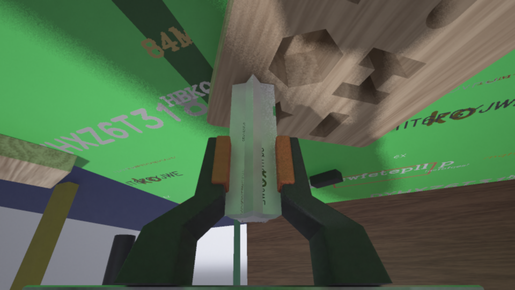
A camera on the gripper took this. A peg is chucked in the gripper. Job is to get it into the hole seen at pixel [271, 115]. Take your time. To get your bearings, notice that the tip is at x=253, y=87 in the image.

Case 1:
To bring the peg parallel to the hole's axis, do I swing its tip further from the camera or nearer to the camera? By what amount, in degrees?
2° further
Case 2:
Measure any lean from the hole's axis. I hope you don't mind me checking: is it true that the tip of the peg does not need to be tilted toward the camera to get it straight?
Yes
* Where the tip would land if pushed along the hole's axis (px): x=253, y=87
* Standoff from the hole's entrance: 0.5 mm
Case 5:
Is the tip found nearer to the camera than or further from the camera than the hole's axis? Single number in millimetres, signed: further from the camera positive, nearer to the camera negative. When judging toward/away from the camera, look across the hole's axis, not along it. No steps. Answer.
-25.0
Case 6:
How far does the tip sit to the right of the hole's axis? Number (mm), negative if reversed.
-8.6
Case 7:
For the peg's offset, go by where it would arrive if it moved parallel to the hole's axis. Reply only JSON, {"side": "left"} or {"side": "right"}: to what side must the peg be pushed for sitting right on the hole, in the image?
{"side": "right"}
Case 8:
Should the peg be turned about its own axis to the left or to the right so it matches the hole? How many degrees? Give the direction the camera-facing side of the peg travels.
18° right
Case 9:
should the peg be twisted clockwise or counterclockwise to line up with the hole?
clockwise
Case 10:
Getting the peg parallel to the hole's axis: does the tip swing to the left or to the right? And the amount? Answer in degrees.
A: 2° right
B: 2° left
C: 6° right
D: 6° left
B
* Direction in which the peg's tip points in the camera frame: [0.00, -0.87, 0.49]
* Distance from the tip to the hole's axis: 26.4 mm
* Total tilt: 3°
